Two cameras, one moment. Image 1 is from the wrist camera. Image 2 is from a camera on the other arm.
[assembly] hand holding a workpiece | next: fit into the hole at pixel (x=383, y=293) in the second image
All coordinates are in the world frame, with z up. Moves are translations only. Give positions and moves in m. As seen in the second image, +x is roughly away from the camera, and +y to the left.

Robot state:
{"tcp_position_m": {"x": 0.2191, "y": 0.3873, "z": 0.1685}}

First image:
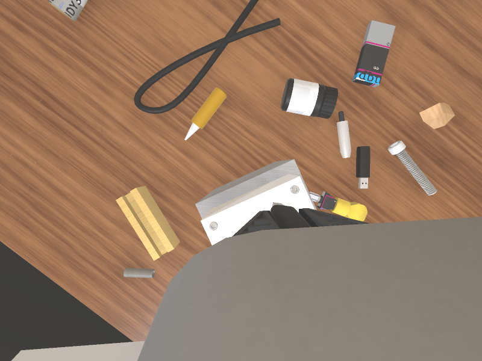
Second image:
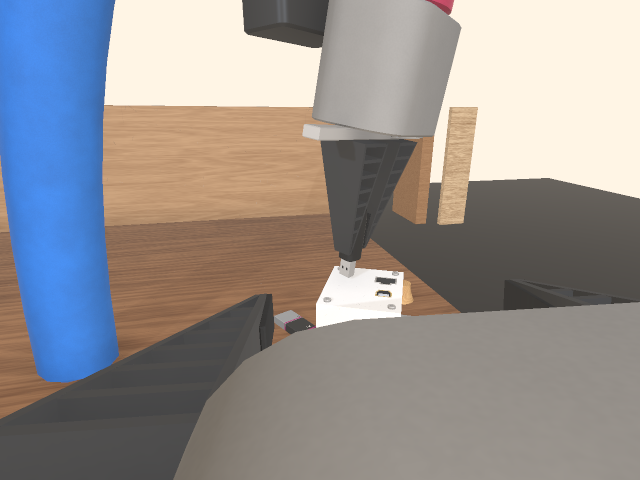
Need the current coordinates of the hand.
{"x": 0.2191, "y": 0.3873, "z": 0.1685}
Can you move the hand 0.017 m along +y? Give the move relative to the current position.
{"x": 0.0000, "y": 0.0170, "z": 0.0000}
